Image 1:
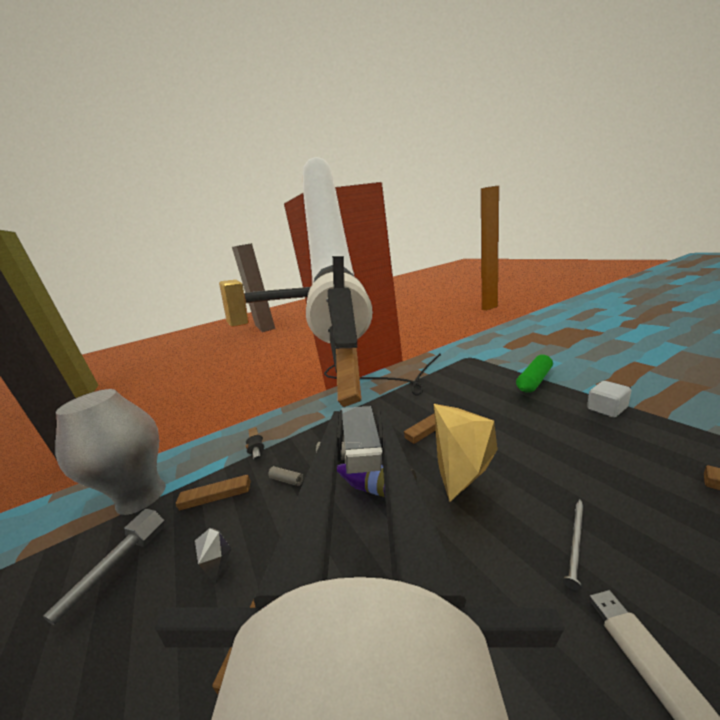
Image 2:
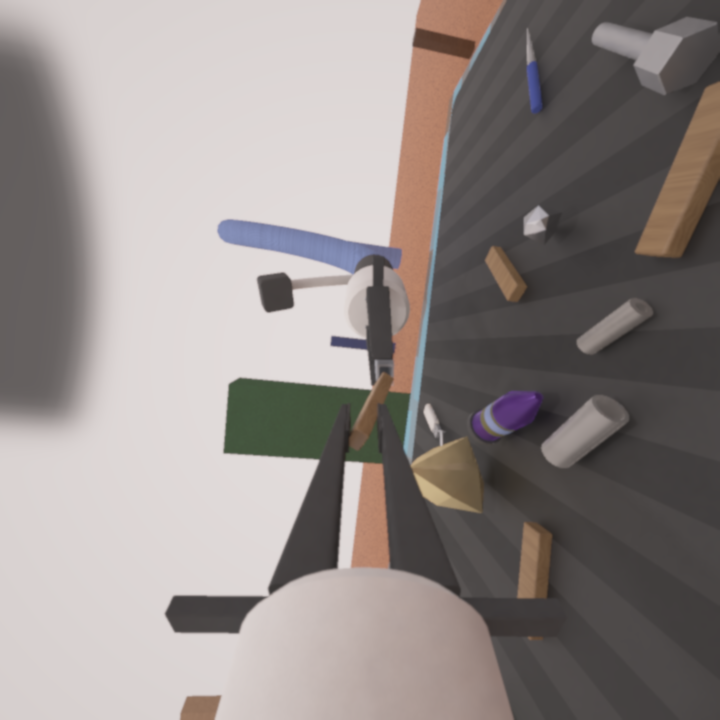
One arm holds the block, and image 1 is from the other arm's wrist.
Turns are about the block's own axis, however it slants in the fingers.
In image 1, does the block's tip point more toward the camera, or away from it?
toward
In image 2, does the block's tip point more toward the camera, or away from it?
away
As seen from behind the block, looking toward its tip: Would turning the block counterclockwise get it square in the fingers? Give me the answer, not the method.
yes
